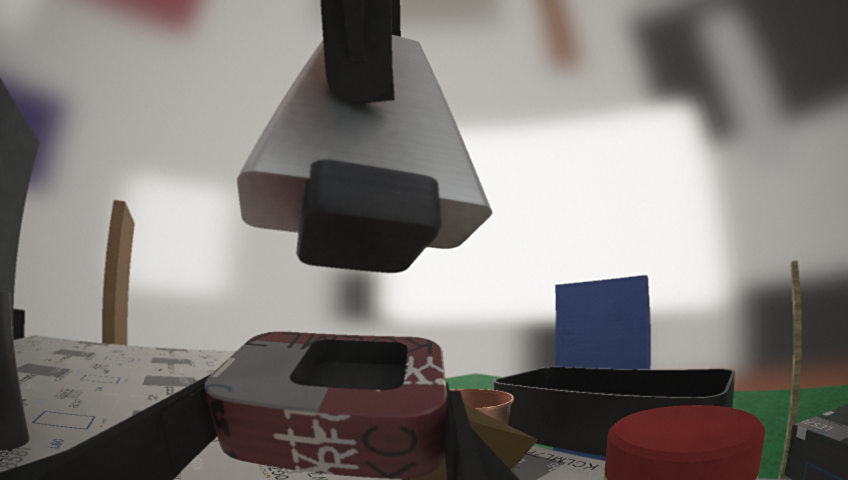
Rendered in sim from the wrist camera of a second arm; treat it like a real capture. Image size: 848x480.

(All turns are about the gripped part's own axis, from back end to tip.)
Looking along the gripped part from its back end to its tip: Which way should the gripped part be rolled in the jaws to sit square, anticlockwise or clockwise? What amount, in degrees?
clockwise, 22°
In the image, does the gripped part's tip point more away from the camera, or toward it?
toward
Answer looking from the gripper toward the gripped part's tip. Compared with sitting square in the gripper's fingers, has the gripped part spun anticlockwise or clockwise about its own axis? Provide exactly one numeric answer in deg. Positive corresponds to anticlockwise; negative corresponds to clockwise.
22
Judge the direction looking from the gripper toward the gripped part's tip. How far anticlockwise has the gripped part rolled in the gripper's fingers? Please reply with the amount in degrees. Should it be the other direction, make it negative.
22
